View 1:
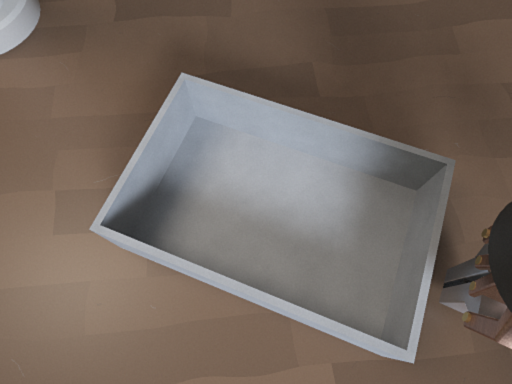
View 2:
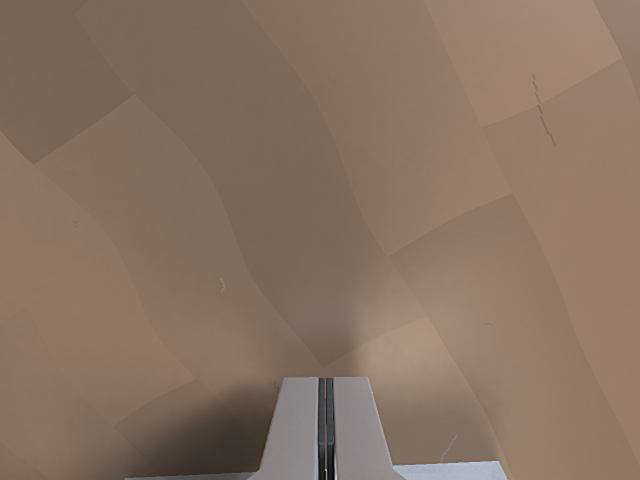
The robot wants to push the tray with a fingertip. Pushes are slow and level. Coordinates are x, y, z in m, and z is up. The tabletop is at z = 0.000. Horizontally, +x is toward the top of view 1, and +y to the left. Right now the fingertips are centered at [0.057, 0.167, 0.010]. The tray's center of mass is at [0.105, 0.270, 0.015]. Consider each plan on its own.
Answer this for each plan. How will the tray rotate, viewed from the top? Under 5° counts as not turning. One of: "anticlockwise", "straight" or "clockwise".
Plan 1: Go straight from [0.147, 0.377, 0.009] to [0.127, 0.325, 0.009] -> straight
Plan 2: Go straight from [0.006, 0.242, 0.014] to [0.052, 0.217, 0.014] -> anticlockwise
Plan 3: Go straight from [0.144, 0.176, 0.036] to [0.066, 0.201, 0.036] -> clockwise
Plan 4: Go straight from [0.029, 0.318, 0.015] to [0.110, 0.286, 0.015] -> clockwise
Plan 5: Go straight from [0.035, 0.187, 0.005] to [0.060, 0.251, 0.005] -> clockwise
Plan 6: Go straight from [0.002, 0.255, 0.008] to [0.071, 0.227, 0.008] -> anticlockwise
